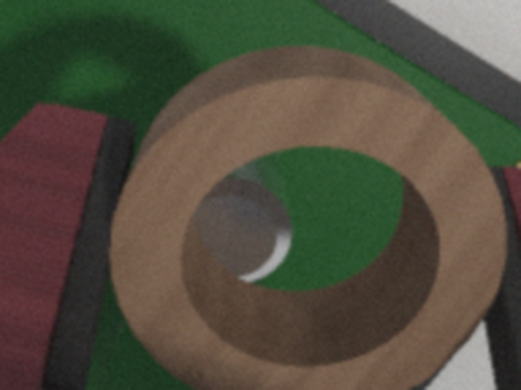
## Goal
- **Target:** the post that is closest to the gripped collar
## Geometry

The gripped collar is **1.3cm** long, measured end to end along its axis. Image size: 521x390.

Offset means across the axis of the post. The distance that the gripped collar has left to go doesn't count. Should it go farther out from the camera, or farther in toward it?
Farther out from the camera, 3.0 mm.
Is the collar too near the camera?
Yes
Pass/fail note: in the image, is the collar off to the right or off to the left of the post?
Off to the right
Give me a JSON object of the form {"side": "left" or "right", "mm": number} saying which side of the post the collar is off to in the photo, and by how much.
{"side": "right", "mm": 5.8}
